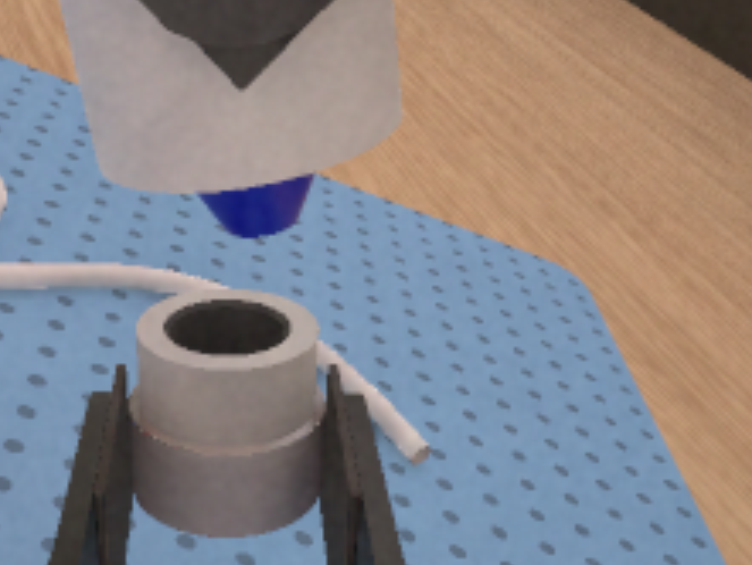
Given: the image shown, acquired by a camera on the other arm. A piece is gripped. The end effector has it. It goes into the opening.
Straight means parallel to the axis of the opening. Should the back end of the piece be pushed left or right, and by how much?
Right, 10°

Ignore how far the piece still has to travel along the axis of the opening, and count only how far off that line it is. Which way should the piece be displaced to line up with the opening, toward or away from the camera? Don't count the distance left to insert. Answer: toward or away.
away

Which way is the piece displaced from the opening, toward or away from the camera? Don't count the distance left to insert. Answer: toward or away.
toward

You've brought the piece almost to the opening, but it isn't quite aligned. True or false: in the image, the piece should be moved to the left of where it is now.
True

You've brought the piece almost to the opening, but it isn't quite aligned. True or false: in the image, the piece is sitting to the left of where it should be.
False
